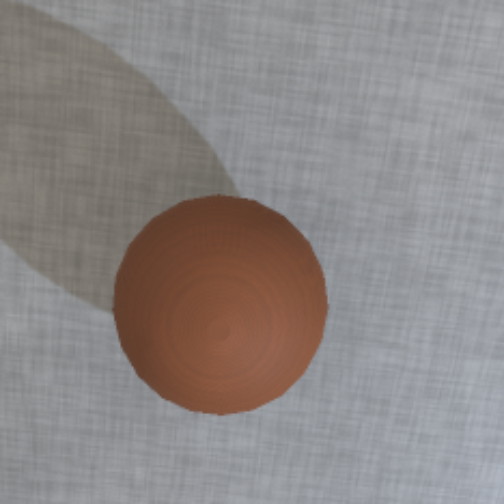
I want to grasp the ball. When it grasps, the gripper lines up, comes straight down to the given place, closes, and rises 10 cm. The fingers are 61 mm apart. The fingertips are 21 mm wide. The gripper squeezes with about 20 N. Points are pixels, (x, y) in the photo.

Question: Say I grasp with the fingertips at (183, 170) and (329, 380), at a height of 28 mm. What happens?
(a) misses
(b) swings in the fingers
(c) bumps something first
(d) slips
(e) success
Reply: e
